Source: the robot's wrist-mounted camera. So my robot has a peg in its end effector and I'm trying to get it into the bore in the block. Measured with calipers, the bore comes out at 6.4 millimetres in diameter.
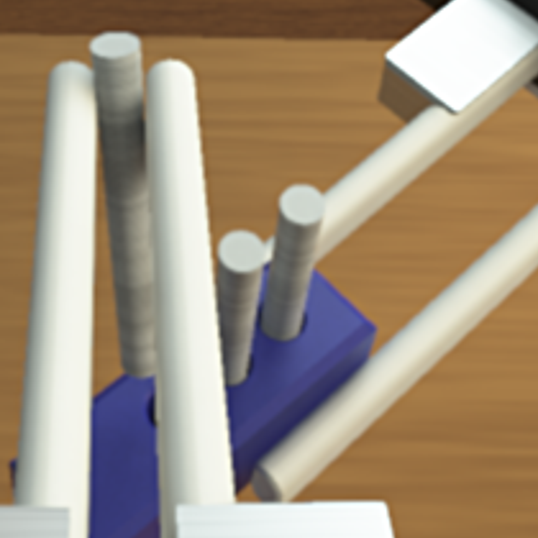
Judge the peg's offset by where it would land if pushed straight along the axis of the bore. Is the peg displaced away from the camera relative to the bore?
Yes
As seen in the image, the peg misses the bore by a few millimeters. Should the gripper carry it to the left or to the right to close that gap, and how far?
To the right, 4.1 mm
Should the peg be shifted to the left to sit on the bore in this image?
No
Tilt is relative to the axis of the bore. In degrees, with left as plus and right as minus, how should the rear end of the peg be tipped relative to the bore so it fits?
-6°
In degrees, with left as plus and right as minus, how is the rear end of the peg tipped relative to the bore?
+6°
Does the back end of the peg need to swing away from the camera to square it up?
No
